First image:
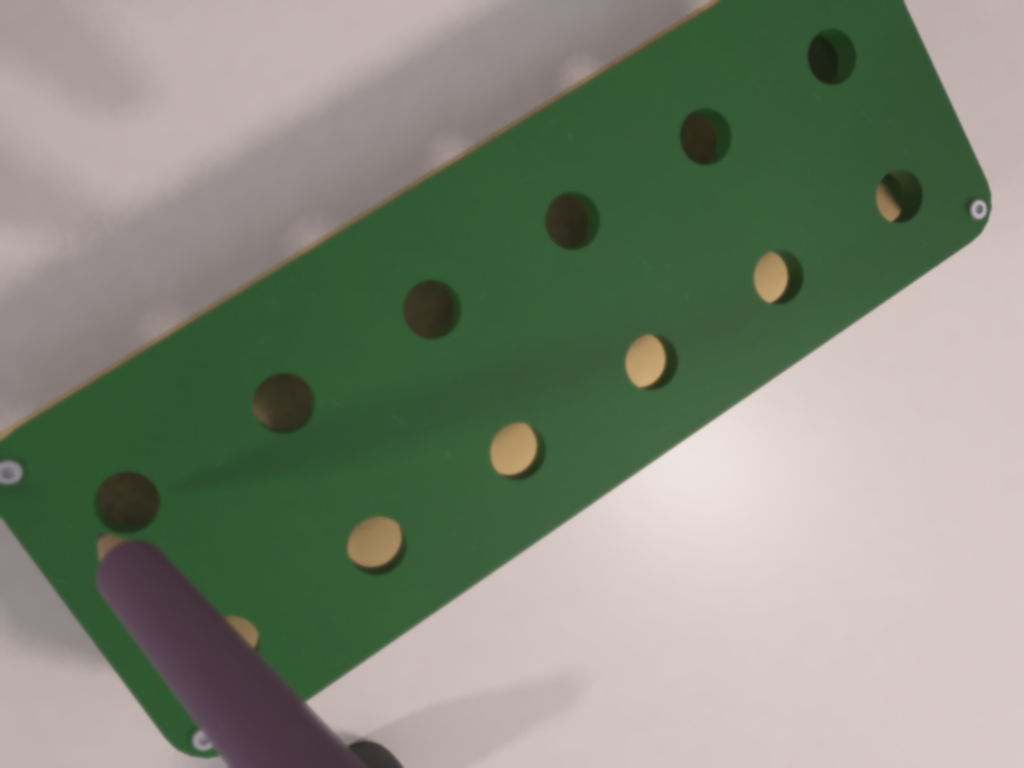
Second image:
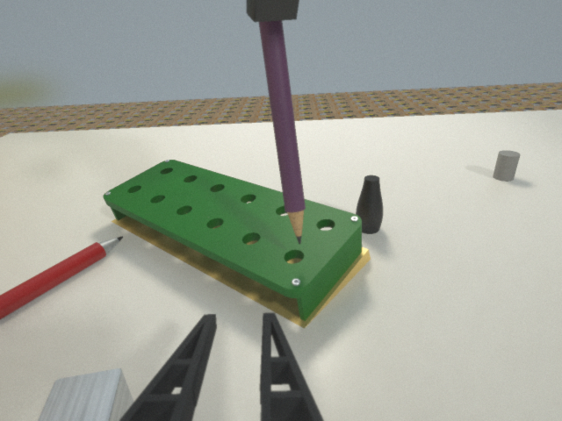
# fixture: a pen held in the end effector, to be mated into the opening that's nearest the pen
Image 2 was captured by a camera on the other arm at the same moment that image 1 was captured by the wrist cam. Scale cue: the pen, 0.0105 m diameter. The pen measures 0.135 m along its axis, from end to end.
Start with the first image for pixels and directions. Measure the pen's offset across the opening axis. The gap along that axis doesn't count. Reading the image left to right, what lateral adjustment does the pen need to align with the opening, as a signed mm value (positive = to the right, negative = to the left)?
+4 mm

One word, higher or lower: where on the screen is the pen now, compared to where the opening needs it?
lower

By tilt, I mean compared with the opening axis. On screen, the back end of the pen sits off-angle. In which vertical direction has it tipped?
Down

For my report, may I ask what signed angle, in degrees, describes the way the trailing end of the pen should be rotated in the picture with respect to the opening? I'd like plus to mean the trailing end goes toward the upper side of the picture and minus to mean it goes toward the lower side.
+6°

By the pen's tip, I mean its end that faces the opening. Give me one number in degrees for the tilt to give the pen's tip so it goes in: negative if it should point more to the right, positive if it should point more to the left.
-18°

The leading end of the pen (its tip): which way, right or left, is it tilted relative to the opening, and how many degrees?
Left, 18°
